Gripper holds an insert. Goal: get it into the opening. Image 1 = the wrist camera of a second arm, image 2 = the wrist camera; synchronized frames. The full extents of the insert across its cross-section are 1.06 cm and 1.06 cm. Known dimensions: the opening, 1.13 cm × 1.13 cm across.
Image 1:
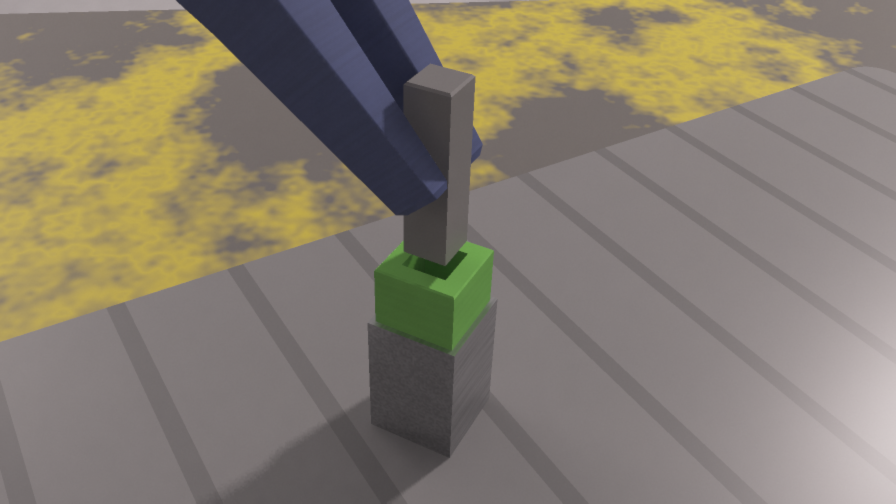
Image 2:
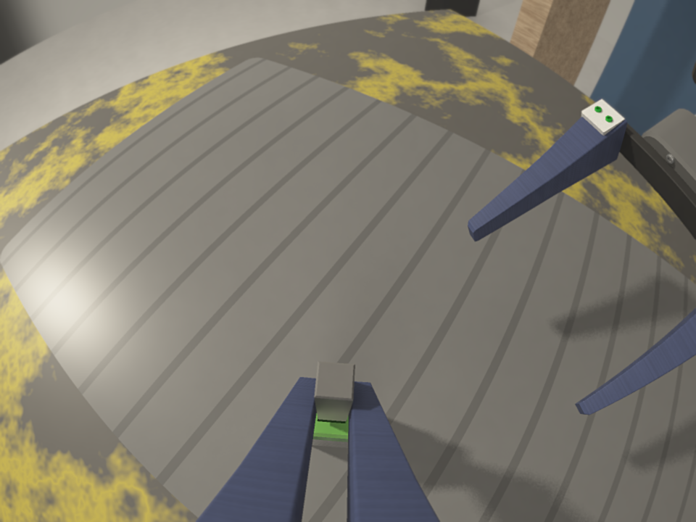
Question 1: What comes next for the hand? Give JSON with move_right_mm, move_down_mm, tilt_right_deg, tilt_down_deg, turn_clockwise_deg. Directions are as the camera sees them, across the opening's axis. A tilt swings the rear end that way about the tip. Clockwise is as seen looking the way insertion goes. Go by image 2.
{"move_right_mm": 0.0, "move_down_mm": 0.0, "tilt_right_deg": 0, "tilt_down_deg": 0, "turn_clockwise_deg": 0}

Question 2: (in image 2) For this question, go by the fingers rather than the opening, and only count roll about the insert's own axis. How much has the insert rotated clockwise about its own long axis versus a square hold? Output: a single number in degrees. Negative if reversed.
0
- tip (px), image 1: [435, 248]
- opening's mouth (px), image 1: [435, 259]
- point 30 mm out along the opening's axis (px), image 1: [438, 146]
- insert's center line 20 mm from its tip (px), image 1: [437, 173]
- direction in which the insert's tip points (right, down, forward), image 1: [-0.03, 0.79, 0.61]
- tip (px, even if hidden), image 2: [333, 407]
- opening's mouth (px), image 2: [332, 408]
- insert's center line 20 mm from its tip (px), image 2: [333, 396]
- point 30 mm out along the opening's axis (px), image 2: [334, 392]
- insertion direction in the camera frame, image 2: [-0.05, 0.54, 0.84]
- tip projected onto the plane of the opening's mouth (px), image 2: [332, 408]
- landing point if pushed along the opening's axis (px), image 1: [435, 259]
